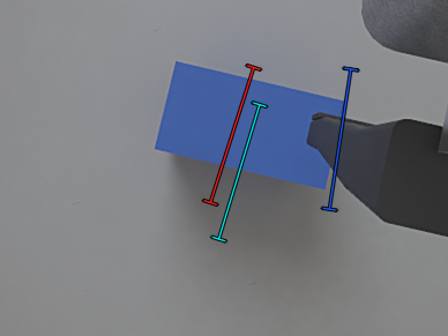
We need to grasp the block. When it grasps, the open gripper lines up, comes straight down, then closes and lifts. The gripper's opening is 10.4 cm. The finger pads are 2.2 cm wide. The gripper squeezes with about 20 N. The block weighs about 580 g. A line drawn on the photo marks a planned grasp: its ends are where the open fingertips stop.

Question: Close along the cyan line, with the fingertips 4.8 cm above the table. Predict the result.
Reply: A finger hits the block on the way in.
